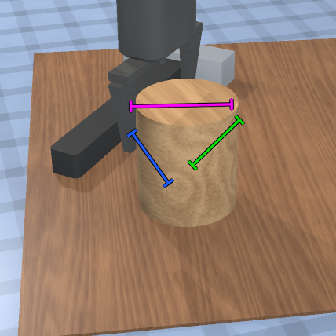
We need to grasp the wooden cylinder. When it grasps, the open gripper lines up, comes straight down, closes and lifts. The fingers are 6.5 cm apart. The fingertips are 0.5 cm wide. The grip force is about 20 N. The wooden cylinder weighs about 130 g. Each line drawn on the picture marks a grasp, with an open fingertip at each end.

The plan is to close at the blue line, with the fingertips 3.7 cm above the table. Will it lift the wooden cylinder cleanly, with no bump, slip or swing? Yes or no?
No
